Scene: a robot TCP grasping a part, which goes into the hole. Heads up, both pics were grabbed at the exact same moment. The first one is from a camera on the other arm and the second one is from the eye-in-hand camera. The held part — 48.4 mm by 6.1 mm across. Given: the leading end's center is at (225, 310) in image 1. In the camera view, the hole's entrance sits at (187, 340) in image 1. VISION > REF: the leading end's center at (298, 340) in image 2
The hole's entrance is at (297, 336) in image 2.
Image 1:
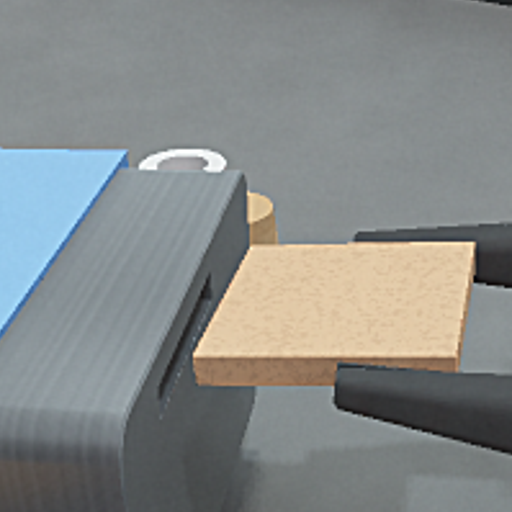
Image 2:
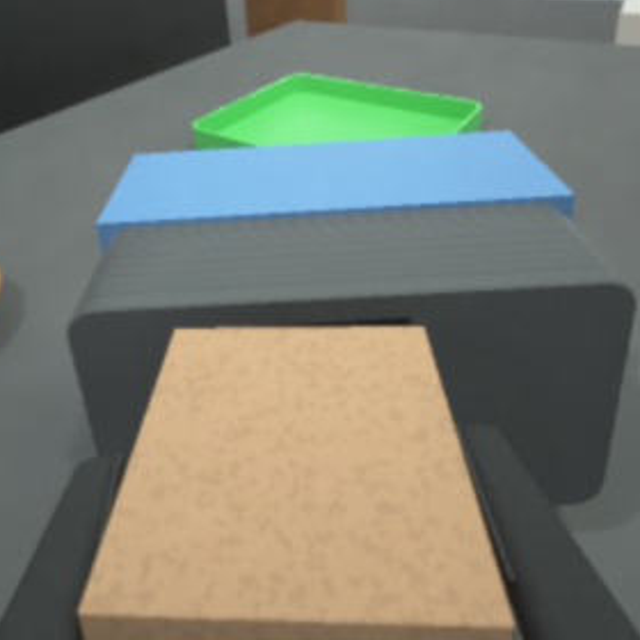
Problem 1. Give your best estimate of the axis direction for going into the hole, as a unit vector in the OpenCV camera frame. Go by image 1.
[-0.98, -0.07, 0.16]

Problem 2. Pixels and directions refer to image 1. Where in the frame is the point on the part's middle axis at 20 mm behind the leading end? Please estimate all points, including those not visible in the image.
(324, 309)

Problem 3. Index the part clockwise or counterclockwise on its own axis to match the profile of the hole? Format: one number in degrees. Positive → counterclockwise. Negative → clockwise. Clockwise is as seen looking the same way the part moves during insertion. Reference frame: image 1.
1

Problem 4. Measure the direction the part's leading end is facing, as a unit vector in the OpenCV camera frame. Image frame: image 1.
[-0.97, -0.04, 0.25]

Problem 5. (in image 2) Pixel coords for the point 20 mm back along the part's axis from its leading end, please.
(296, 428)

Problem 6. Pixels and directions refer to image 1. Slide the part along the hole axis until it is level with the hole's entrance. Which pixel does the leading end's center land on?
(185, 308)

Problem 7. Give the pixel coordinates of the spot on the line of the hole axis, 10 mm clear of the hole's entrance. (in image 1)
(235, 342)

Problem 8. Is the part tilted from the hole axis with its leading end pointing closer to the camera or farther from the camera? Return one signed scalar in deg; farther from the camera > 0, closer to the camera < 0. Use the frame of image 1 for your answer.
5

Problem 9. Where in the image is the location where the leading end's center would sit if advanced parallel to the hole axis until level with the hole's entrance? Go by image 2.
(296, 310)

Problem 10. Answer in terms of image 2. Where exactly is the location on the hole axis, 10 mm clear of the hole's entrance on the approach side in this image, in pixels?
(299, 375)

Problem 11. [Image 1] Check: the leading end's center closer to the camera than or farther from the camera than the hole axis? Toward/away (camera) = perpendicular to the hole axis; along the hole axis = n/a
closer

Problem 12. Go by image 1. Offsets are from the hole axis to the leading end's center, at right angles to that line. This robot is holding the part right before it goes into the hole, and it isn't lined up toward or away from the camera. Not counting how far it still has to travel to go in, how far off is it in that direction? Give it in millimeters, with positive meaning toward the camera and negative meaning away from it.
+3.2 mm

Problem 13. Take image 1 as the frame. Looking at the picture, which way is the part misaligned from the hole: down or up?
Up

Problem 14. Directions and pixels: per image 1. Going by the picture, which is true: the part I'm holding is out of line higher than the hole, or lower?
higher

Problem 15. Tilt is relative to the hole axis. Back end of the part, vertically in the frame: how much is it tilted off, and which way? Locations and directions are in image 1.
3°, up

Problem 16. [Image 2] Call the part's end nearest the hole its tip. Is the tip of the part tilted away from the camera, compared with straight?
Yes

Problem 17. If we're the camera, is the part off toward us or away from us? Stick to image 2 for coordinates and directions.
toward us

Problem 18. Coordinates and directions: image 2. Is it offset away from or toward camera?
Toward
